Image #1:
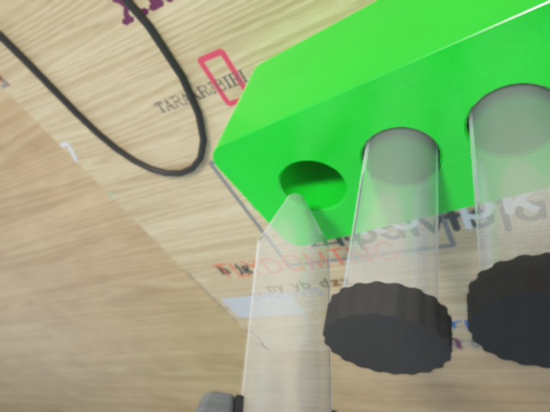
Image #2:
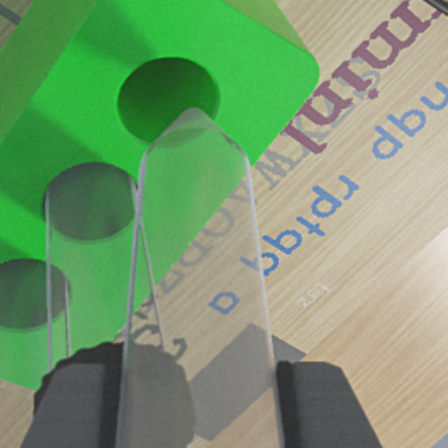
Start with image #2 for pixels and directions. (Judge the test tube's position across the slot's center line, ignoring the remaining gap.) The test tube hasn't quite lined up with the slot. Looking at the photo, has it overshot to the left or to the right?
It has overshot to the right.

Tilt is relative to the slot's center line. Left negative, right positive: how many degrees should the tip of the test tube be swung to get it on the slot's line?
-10°
